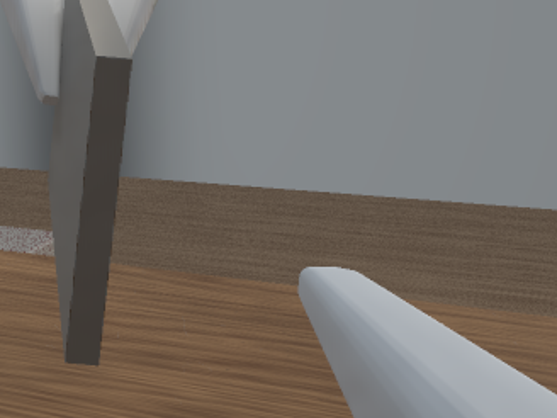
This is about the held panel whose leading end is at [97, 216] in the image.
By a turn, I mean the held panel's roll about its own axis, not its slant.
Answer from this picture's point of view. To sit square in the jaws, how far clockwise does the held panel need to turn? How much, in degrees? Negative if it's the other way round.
4

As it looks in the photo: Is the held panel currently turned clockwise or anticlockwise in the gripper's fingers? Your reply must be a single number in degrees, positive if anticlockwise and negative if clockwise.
4

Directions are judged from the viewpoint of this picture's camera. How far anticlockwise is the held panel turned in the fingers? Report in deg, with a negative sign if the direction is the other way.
4
